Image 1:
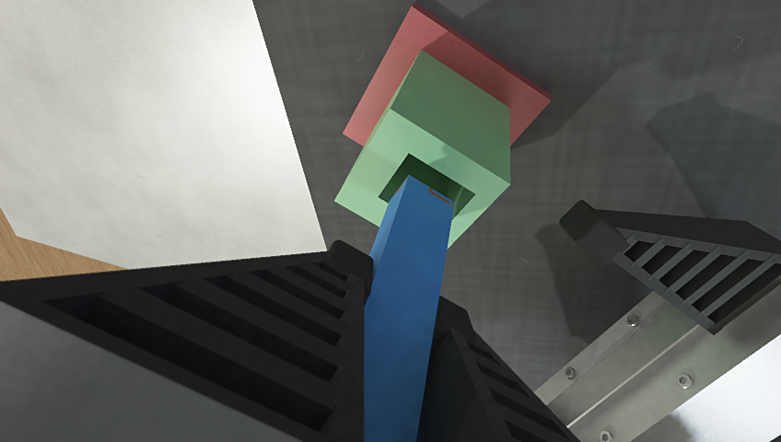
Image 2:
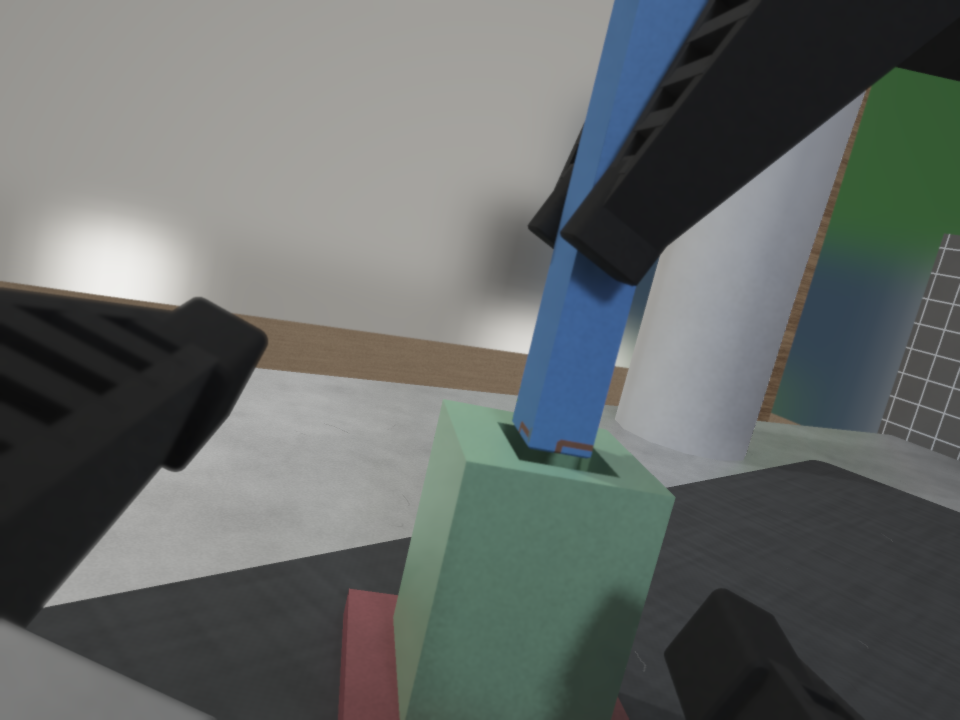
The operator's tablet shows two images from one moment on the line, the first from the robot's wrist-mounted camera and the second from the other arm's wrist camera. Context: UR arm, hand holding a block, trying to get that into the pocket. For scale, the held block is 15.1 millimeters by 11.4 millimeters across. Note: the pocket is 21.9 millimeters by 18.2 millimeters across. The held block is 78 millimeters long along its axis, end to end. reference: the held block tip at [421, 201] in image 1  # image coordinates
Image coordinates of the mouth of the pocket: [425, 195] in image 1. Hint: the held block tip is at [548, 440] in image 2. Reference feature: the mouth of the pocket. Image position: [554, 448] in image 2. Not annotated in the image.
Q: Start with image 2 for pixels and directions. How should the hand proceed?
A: It's lined up and straight, so push it straight in.
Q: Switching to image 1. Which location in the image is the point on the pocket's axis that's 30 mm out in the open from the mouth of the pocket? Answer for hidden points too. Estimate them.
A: [405, 270]
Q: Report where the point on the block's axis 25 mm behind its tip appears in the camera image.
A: [405, 261]
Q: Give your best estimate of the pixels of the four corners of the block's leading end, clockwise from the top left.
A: [409, 175], [452, 201], [432, 224], [391, 200]
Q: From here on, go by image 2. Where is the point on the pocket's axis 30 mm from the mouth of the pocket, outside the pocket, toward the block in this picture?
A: [596, 288]
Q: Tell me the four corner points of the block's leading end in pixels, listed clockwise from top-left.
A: [514, 424], [566, 433], [586, 458], [529, 448]
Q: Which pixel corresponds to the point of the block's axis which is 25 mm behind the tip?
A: [582, 307]
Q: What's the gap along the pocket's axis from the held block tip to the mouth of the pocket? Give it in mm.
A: 1.2 mm
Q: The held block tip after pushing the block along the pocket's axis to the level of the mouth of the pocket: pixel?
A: [547, 446]
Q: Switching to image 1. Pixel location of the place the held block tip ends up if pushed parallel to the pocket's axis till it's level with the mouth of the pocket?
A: [422, 198]
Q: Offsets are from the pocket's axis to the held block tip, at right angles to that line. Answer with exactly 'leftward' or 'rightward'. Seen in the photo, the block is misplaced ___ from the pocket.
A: leftward
